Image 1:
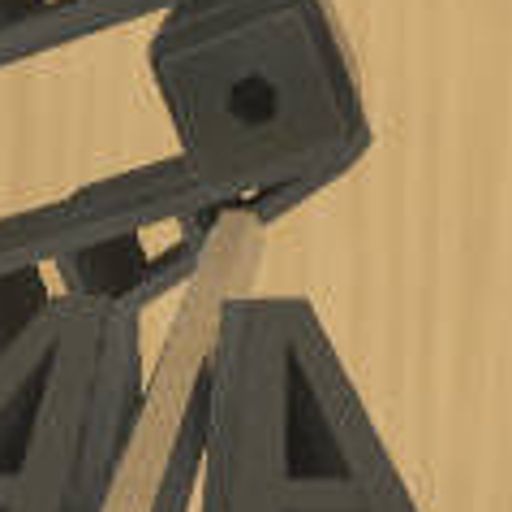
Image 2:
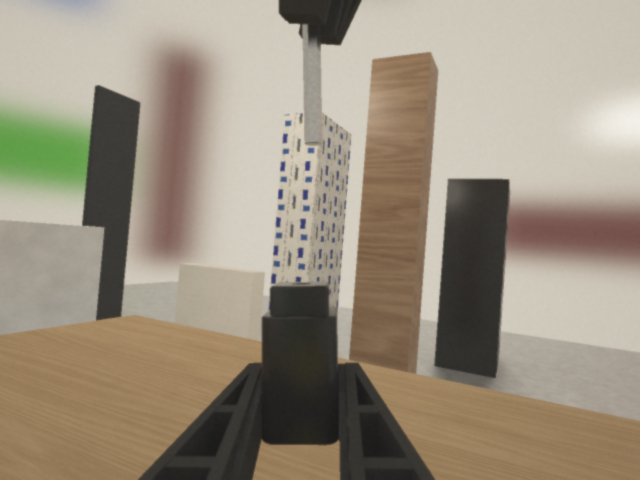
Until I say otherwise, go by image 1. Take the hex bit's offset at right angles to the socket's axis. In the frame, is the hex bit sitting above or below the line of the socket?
Below
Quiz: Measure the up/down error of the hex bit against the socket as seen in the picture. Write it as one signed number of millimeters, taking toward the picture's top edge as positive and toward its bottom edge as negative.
-2.8 mm
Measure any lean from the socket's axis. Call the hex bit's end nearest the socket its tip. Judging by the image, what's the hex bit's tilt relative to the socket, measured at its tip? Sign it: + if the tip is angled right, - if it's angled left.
3°
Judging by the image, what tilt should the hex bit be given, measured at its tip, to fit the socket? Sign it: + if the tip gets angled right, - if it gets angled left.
-3°
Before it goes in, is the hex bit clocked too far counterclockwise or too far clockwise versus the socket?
clockwise
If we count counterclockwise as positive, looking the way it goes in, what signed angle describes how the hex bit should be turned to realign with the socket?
21°
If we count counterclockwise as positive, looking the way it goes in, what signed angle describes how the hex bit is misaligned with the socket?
-21°
